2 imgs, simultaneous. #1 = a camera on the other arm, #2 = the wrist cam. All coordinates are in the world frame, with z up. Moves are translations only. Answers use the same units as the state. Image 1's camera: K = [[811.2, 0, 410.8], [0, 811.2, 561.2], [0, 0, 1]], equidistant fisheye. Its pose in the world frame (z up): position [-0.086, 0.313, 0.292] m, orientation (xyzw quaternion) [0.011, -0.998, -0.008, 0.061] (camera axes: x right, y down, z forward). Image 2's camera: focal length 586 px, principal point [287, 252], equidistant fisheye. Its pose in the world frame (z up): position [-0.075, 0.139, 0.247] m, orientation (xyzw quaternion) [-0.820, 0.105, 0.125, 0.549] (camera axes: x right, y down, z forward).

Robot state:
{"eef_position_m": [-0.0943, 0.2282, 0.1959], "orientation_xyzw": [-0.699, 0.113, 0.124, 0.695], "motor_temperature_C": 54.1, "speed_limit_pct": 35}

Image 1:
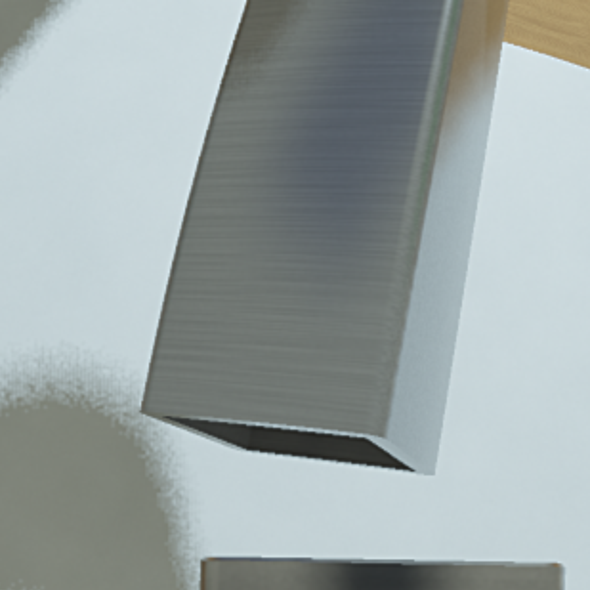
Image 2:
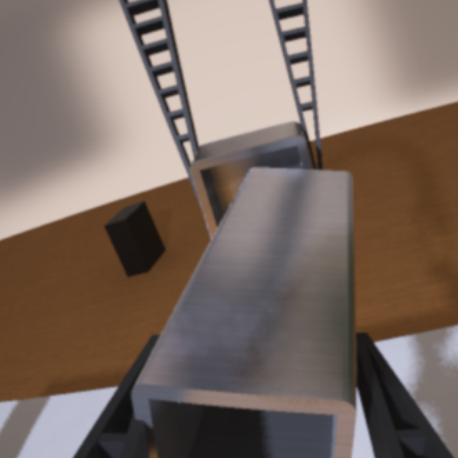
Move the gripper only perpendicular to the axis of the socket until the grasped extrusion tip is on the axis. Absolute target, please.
[-0.1049, 0.2281, 0.1992]
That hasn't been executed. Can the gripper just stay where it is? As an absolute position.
[-0.0943, 0.2282, 0.1959]
